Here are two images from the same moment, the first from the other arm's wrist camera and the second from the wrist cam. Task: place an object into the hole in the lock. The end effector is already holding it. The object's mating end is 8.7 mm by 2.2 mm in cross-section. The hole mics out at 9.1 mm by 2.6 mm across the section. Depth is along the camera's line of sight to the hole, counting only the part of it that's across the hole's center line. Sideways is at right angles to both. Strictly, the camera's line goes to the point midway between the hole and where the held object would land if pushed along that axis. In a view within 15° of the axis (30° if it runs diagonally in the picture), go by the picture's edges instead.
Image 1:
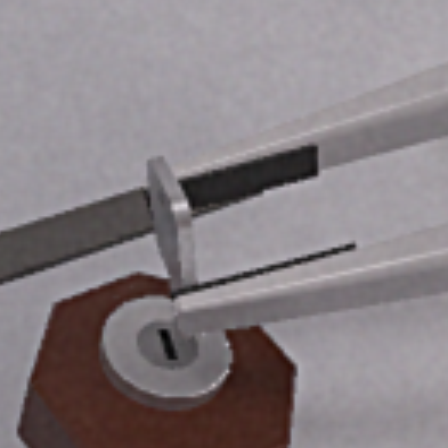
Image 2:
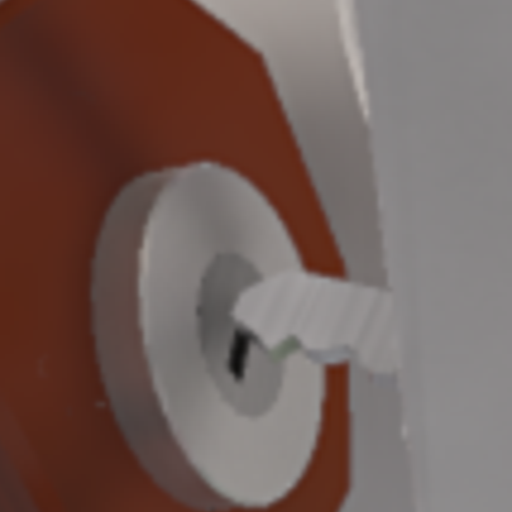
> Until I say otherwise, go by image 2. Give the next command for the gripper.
Swing the object's back end 20° up in the image and 2° toward the camera, pivoting on its tip. Shift the object 2 mm down in the image and 2 mm away from the camera. Then guide it straight in.
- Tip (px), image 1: [182, 339]
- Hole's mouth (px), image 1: [167, 344]
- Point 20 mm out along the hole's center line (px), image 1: [188, 285]
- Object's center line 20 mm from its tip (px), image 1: [176, 269]
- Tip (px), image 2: [240, 310]
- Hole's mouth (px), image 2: [242, 335]
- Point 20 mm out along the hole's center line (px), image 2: [449, 302]
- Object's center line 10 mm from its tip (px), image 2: [346, 333]
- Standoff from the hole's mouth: 2 mm
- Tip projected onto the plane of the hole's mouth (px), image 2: [224, 312]
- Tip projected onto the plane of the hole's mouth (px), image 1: [181, 343]
